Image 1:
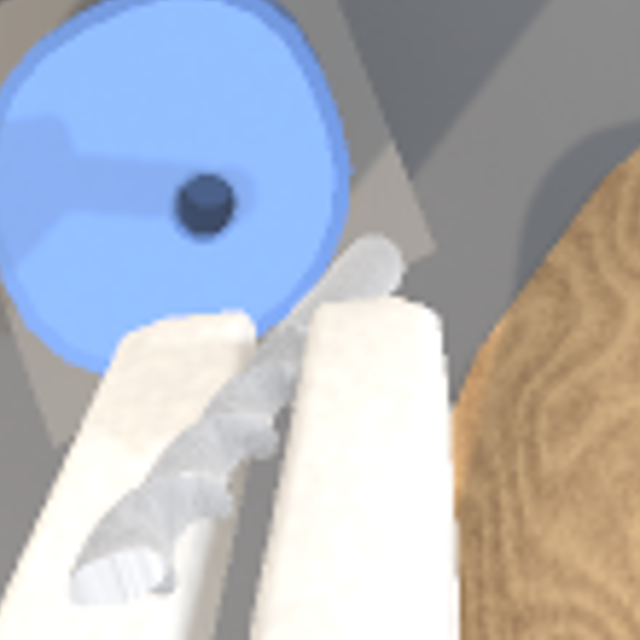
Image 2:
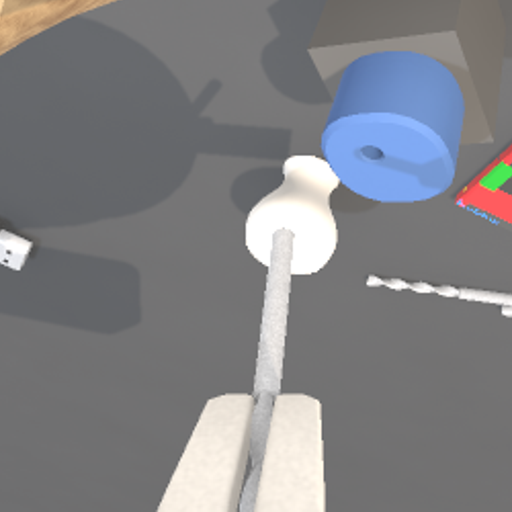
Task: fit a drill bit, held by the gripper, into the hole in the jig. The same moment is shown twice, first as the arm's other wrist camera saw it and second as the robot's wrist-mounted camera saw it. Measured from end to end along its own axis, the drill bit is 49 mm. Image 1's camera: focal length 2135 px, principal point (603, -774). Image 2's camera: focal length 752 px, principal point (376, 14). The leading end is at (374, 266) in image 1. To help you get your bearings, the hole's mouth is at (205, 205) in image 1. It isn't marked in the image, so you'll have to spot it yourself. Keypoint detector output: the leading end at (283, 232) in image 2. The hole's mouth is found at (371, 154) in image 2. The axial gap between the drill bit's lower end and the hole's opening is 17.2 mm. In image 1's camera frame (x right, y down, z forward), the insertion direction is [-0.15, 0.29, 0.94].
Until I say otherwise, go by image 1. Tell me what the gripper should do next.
Swing the drill bit's tail end 12 degrees to the right, pivoting on its leading end. Move the drill bit 8.9 mm to the left and 0.8 mm toward the top of the picture. Then push it straight in.
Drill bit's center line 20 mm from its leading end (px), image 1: (301, 354)
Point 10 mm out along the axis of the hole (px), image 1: (201, 231)
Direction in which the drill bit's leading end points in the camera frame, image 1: [0.05, 0.28, 0.96]
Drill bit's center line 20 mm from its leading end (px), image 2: (267, 380)
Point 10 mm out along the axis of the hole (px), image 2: (357, 207)
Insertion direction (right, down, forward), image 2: [0.20, -0.63, 0.75]
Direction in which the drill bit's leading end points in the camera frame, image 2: [0.00, -0.65, 0.76]
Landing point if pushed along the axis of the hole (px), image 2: (316, 138)
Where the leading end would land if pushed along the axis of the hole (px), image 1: (359, 216)

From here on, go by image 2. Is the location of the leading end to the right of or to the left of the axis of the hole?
Left

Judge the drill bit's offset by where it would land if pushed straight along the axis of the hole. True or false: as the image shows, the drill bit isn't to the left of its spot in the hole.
False

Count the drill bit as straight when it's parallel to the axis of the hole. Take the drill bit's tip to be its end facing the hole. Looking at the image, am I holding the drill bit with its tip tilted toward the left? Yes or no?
Yes

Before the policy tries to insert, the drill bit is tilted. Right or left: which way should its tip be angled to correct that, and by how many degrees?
Right, 11 degrees
